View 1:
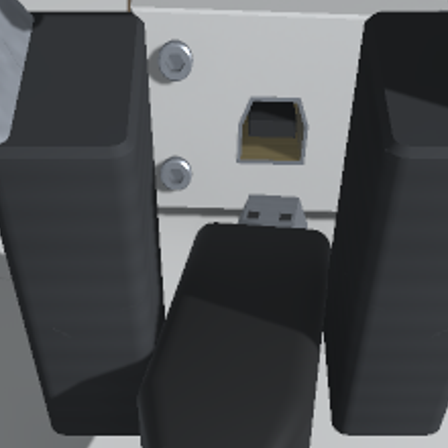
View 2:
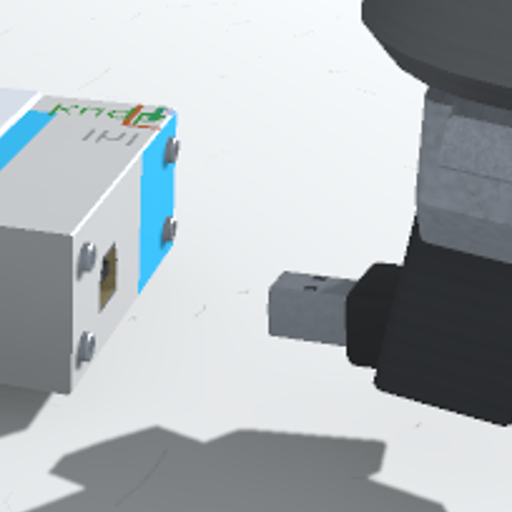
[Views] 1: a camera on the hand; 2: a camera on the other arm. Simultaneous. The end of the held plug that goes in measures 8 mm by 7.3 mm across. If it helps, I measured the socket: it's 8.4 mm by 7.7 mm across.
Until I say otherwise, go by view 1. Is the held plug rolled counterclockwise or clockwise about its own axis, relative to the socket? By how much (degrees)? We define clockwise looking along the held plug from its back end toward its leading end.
2° counterclockwise
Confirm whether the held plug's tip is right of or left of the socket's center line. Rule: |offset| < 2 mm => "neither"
neither
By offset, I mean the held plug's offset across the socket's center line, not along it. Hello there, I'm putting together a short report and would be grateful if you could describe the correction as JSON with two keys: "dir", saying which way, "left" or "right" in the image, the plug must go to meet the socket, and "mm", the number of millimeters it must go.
{"dir": "right", "mm": 1.2}
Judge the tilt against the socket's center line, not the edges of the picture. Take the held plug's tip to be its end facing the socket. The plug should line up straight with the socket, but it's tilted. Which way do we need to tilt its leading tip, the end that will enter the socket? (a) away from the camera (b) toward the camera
b
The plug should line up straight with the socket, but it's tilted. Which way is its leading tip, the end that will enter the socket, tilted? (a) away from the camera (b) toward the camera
a
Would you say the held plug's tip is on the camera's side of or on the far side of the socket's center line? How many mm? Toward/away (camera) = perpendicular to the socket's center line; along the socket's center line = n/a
0.6 mm to the camera's side
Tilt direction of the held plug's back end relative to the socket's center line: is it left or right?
left
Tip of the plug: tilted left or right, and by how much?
Right by 8°
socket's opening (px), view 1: (272, 131)
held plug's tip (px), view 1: (272, 226)
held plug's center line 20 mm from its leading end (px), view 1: (252, 314)
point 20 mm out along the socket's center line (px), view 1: (280, 206)
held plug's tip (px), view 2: (277, 301)
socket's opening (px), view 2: (108, 275)
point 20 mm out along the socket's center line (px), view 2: (242, 295)
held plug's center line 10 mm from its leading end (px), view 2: (346, 310)
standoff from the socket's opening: 25.2 mm
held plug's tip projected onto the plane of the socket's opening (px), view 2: (106, 276)
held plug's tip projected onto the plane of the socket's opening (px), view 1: (263, 128)
